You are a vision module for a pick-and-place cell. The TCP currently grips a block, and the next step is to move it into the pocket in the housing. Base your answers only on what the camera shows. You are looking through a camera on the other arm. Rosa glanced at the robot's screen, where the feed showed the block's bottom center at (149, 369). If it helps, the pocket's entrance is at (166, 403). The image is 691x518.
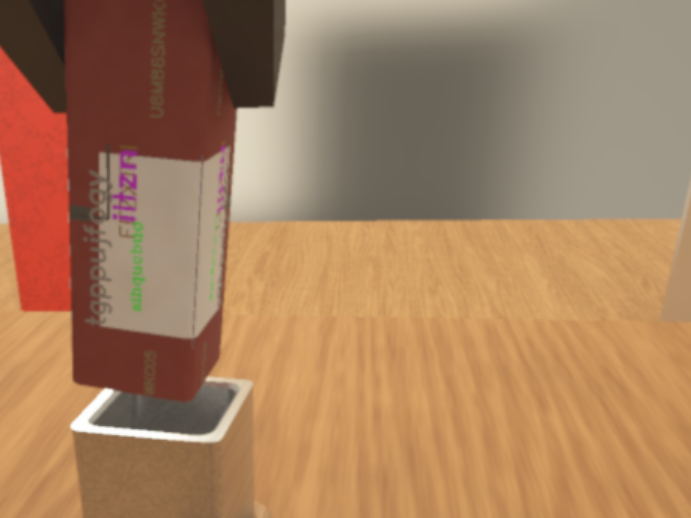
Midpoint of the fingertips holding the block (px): (167, 78)
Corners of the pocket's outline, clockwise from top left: (130, 376), (238, 384), (208, 435), (87, 424)
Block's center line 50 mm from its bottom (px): (155, 105)
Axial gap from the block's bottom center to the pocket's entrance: 12.9 mm
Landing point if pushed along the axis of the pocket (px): (153, 426)
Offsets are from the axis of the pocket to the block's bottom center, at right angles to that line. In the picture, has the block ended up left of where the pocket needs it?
Yes
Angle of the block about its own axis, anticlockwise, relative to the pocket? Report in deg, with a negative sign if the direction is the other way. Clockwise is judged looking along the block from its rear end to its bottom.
1
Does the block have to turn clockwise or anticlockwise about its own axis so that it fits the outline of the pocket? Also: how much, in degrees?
Clockwise, 1°
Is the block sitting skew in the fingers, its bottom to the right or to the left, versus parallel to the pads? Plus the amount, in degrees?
Left, 6°
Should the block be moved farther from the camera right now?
Yes
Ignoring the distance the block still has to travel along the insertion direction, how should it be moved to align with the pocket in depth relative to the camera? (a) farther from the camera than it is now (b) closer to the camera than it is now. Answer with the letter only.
a
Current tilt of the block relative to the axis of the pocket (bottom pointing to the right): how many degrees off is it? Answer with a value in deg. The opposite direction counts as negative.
-5
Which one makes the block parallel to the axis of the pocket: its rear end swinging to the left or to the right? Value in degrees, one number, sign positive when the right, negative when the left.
-5
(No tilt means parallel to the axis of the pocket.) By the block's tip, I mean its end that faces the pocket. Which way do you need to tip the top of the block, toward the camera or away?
away
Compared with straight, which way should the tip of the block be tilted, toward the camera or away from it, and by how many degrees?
Toward the camera, 2°
